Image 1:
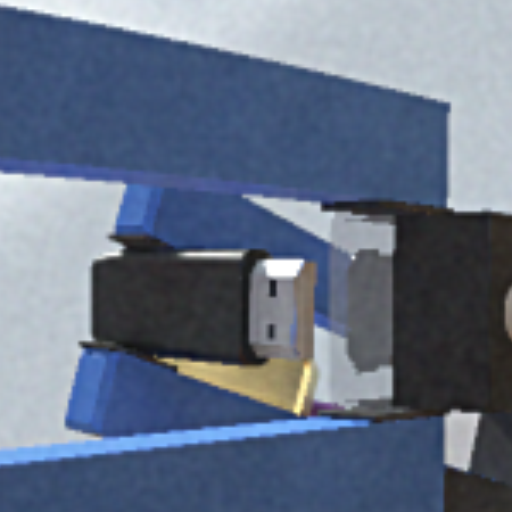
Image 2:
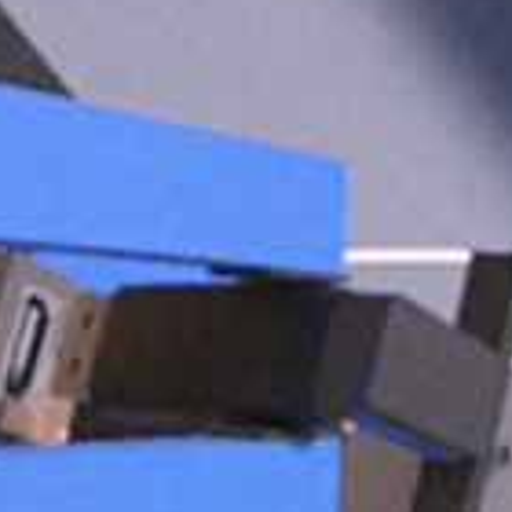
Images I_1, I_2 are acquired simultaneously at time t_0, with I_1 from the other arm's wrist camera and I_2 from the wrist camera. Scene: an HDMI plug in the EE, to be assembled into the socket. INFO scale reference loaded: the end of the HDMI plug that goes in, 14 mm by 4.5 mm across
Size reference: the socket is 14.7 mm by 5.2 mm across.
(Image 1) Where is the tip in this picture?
x=304, y=311

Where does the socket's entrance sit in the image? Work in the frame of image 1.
x=362, y=310

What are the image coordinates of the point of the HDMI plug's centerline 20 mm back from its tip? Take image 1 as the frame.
x=207, y=305

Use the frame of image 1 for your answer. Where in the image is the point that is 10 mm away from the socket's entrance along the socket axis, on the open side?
x=305, y=310

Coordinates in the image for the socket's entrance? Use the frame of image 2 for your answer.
x=28, y=347

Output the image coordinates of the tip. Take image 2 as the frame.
x=72, y=348

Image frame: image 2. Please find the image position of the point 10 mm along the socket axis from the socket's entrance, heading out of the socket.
x=74, y=351

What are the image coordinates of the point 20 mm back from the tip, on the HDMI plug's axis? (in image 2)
x=178, y=351

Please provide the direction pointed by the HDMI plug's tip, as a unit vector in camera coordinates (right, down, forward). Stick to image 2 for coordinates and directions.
[-0.83, -0.09, 0.54]

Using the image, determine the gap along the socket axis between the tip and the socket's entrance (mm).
11.9

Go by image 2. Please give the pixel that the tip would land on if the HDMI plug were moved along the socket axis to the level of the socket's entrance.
x=16, y=343

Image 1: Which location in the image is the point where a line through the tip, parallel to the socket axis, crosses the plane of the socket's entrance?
x=372, y=311

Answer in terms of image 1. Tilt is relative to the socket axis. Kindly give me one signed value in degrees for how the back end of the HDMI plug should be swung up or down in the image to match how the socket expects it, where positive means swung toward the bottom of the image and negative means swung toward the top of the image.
+2°

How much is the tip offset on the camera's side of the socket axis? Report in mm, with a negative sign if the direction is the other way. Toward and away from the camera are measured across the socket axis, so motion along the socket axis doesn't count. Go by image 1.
-2.2

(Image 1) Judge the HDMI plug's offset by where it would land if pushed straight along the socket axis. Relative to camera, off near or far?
Far

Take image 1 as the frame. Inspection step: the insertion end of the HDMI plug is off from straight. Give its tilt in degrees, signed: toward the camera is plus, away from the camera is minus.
2°

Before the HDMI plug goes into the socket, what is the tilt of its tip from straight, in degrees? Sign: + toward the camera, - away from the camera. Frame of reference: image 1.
+2°
